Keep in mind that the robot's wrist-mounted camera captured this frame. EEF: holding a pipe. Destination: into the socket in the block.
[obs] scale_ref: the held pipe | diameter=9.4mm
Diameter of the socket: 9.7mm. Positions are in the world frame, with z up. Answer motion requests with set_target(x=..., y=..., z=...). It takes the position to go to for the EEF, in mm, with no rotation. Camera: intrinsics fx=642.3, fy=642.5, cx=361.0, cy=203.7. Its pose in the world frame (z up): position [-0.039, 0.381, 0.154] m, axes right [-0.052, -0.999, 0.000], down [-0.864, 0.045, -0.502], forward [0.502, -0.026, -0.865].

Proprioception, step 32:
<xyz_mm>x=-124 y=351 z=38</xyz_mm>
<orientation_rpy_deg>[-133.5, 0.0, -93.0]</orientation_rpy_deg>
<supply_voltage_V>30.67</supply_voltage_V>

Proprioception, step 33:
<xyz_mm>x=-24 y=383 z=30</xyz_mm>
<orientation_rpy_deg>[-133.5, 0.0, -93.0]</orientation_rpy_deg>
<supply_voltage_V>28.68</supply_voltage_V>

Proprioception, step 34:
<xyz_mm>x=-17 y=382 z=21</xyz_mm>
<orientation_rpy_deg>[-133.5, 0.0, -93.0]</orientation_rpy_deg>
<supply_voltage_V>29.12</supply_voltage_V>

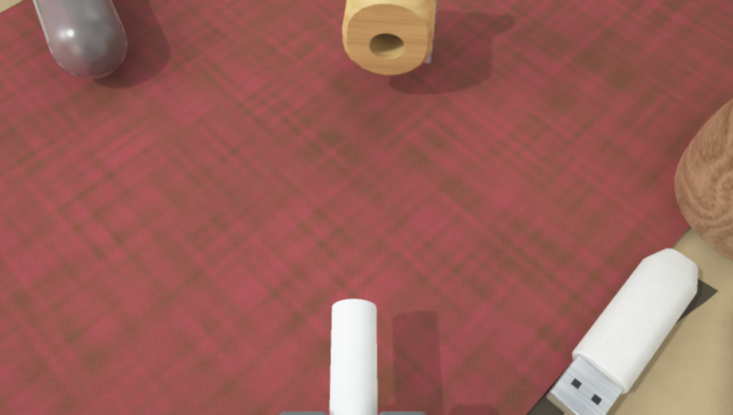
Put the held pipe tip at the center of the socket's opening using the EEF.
set_target(x=56, y=370, z=23)
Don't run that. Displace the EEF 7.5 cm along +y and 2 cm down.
set_target(x=-17, y=457, z=1)
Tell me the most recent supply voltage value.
29.12 V
